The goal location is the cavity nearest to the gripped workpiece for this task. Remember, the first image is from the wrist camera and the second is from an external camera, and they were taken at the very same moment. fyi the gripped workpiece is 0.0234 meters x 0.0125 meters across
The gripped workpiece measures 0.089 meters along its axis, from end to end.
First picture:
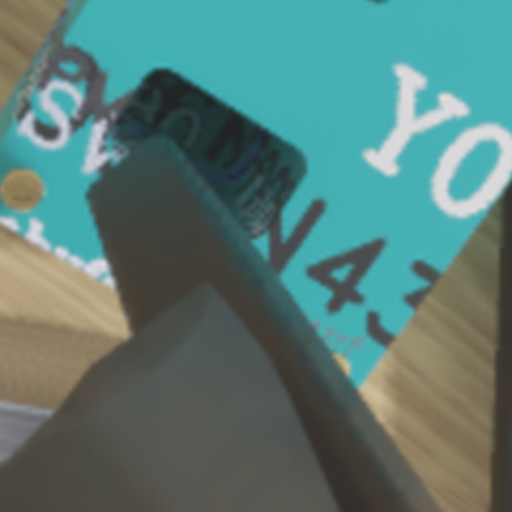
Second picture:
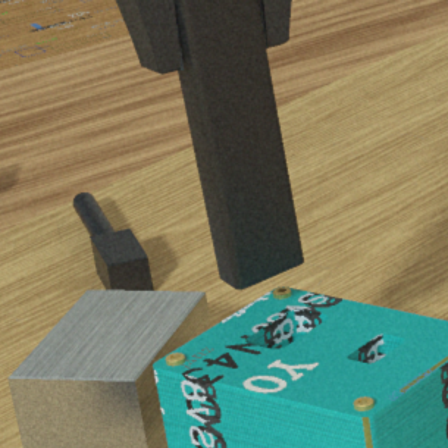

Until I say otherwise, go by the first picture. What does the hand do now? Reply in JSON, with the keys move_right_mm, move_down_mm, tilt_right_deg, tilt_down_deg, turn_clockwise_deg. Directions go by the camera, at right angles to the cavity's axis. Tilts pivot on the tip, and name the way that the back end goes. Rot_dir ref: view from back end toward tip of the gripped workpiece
{"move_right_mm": 4.7, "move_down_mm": -5.5, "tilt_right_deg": -5, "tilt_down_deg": -1, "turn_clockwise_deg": -20}
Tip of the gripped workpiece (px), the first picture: (179, 234)
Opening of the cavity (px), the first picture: (207, 155)
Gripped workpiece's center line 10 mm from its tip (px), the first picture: (193, 260)
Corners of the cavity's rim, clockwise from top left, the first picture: (155, 58), (316, 159), (256, 248), (96, 151)
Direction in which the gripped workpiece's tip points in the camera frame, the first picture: [-0.14, -0.30, 0.94]
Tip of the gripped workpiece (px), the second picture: (262, 269)
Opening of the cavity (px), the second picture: (287, 328)
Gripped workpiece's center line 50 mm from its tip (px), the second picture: (232, 114)
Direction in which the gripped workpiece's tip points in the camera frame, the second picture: [0.08, 0.83, 0.55]
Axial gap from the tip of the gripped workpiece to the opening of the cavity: 17 mm
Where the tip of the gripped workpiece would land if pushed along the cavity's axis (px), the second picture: (270, 323)
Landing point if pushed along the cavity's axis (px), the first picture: (171, 196)
